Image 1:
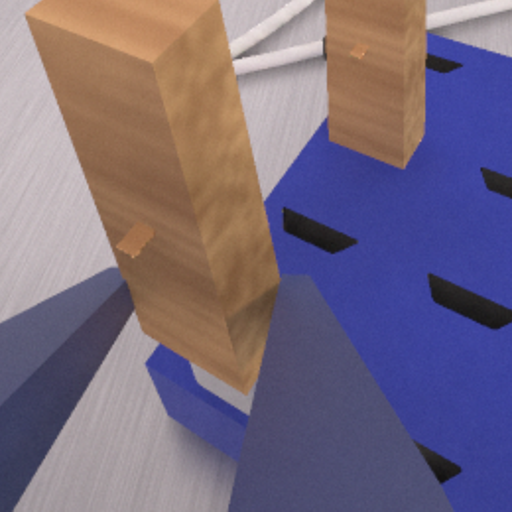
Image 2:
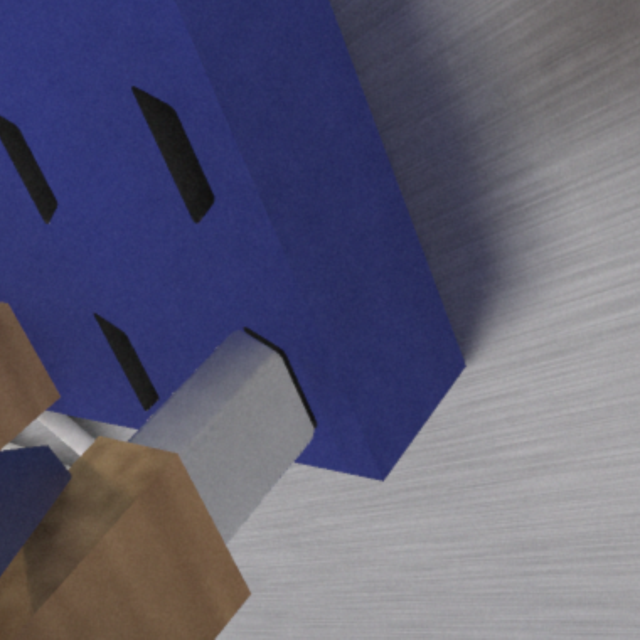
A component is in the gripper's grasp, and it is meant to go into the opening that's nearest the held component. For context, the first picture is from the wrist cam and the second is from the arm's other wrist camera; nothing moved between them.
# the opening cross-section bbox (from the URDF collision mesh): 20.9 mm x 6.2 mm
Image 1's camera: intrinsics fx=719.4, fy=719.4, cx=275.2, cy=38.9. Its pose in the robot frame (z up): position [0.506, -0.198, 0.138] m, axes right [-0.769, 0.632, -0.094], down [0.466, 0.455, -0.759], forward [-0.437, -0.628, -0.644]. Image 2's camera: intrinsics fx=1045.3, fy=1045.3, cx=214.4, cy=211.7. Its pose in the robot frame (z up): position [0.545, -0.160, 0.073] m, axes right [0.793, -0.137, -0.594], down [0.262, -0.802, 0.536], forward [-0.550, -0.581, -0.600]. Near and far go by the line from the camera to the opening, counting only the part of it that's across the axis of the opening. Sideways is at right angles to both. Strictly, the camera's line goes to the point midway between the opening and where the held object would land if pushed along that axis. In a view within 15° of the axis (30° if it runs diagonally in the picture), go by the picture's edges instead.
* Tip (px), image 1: (233, 387)
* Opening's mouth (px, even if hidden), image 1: (234, 354)
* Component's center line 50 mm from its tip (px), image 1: (188, 236)
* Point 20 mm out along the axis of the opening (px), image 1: (220, 305)
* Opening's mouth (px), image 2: (285, 386)
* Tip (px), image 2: (281, 391)
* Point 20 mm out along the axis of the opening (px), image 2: (201, 483)
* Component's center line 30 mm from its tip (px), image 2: (135, 560)
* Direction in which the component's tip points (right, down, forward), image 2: [0.59, -0.54, 0.60]
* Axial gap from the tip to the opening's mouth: 7.5 mm
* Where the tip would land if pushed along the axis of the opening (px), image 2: (312, 355)
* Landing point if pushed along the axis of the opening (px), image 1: (238, 404)
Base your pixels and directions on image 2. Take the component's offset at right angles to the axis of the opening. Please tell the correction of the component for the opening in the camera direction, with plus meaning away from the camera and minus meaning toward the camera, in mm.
+10.2 mm
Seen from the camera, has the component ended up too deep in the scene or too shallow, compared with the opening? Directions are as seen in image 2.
Too shallow
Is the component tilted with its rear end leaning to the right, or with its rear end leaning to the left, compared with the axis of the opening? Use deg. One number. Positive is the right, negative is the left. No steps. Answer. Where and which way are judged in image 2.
0
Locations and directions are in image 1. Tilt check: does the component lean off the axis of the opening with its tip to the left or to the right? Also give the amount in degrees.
0°
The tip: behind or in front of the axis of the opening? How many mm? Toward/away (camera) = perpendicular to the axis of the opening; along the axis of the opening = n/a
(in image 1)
In front, 10.0 mm
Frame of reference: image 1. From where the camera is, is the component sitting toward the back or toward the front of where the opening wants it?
front
